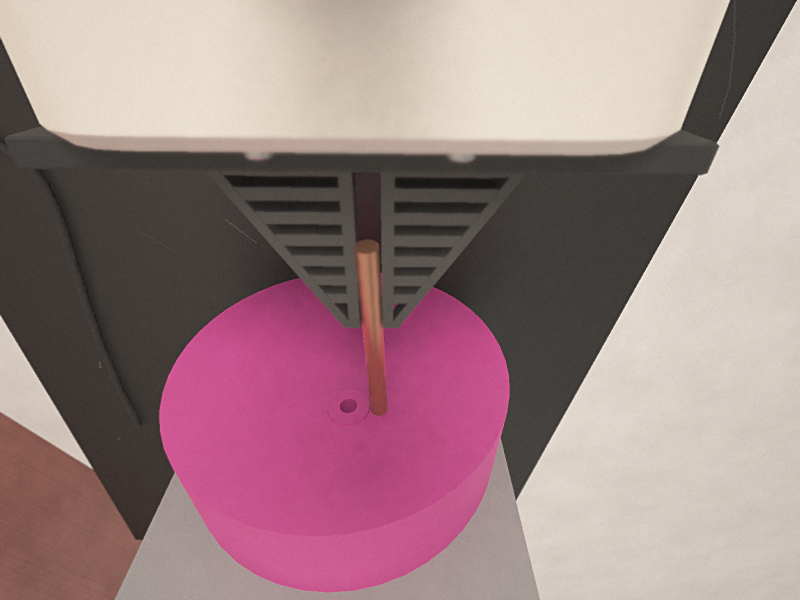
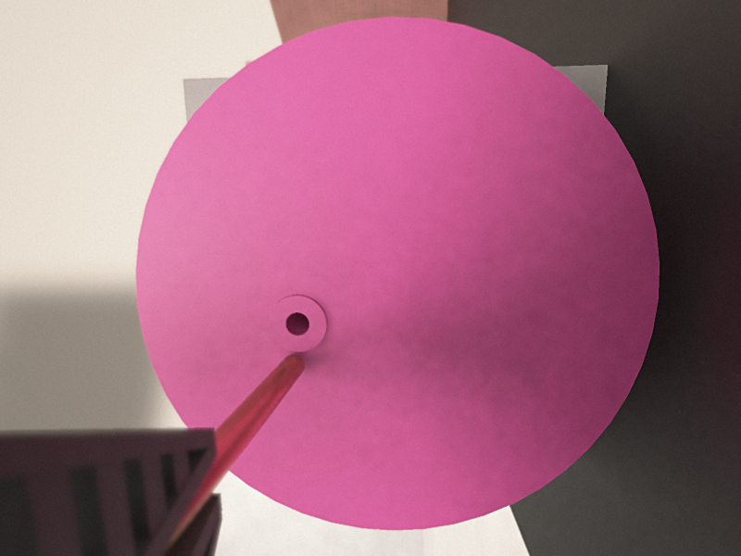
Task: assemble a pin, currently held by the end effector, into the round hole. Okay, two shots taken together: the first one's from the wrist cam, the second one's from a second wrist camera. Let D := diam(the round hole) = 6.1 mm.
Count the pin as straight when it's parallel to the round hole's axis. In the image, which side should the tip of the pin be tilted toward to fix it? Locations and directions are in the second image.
Left
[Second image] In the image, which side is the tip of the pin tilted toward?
Right
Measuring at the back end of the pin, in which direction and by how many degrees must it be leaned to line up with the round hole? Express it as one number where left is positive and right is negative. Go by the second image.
-6°
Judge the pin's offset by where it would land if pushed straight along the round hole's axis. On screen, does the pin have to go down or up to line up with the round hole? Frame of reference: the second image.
Up
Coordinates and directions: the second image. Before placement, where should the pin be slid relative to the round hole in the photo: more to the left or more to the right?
It should be slid more to the right.
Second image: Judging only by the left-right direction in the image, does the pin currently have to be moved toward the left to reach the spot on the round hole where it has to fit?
No
